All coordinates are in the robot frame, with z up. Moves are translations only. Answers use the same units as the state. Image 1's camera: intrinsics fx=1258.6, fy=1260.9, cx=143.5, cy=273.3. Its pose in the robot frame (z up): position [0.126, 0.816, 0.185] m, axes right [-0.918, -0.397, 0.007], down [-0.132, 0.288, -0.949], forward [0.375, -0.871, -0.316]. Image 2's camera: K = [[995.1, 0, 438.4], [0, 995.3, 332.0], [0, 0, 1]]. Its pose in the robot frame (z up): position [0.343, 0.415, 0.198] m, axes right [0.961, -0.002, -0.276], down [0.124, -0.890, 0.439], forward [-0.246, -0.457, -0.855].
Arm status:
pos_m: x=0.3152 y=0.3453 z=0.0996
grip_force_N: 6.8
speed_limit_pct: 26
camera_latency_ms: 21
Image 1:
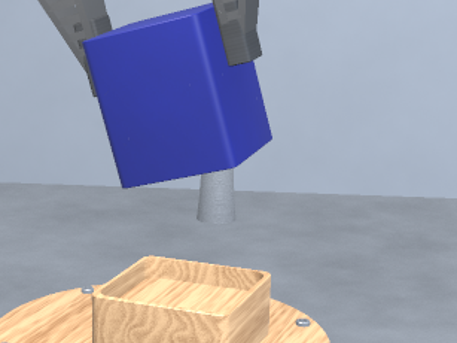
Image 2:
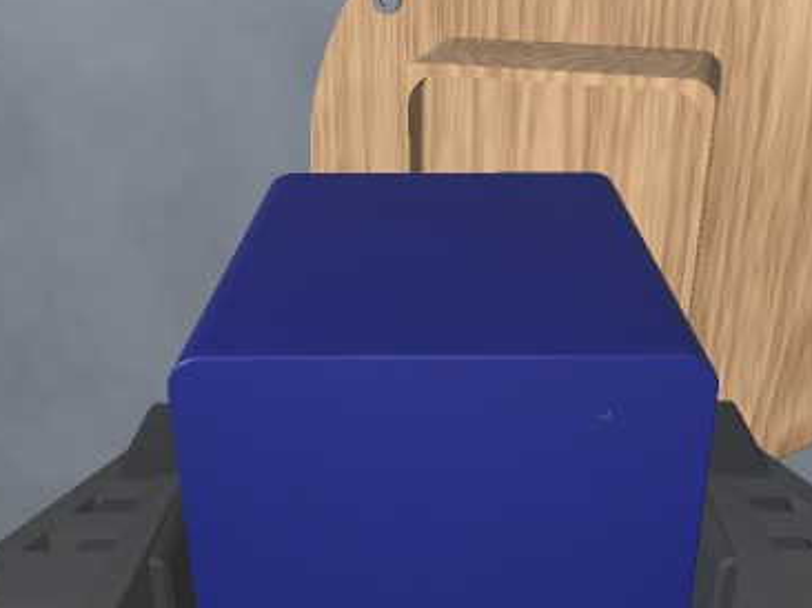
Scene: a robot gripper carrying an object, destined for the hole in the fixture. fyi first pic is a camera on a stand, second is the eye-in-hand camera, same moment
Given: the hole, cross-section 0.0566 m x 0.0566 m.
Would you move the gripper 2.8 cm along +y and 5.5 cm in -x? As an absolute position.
x=0.2602 y=0.3733 z=0.0996
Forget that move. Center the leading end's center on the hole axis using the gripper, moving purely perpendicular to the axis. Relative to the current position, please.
x=0.0062 y=-0.0012 z=0.0000
